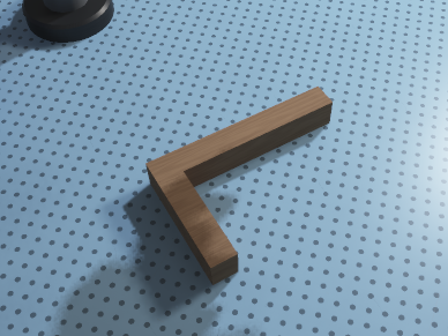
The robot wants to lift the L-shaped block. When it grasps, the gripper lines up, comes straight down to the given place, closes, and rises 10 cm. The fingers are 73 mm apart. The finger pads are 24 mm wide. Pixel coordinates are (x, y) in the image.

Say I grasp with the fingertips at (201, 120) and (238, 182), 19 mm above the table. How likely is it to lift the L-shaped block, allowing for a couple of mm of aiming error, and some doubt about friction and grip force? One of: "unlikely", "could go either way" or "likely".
likely
